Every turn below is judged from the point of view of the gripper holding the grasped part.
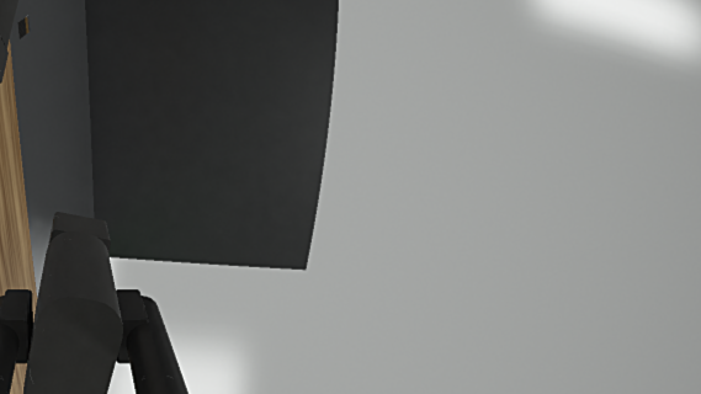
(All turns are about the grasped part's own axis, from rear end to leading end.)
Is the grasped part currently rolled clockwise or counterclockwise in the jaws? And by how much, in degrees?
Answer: 11.2 degrees clockwise
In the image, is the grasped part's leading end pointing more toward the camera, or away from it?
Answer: Away
